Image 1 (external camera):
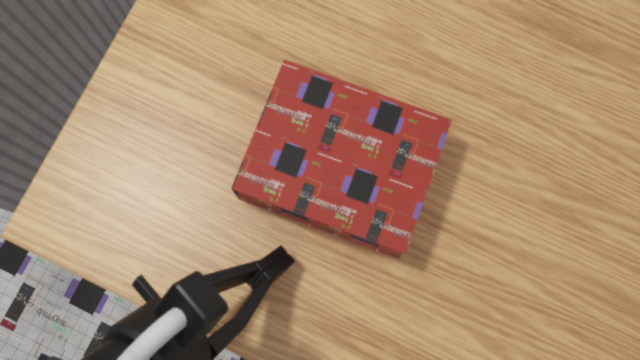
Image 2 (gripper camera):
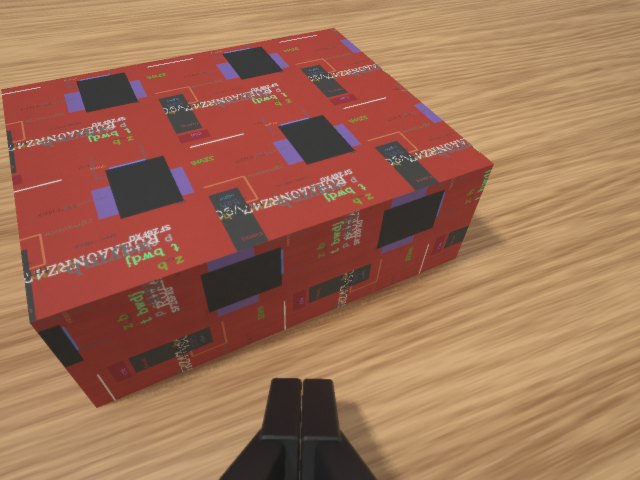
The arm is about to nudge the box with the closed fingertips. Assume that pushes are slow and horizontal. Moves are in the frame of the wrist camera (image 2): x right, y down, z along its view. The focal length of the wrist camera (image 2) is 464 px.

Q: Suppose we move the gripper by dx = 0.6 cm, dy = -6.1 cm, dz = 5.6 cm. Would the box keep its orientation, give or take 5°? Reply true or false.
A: false

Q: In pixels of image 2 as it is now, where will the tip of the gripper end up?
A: (320, 226)

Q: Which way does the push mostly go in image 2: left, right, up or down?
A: up

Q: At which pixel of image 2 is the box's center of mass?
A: (240, 178)

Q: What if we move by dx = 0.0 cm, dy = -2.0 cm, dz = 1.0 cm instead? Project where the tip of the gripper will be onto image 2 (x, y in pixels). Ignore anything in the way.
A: (302, 346)
